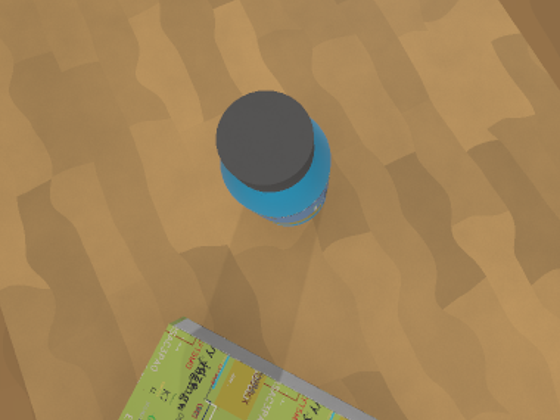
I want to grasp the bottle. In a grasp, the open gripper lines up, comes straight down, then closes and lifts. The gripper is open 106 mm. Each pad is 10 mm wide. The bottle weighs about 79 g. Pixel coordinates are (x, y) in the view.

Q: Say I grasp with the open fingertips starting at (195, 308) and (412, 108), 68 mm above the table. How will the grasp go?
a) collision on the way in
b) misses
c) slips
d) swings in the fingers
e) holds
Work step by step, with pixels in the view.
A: Way in: clear.
The fingers overlap it by 17 mm from their tips.
They meet a corner or a slope.
That's too steep for friction to hold.
Answer: c
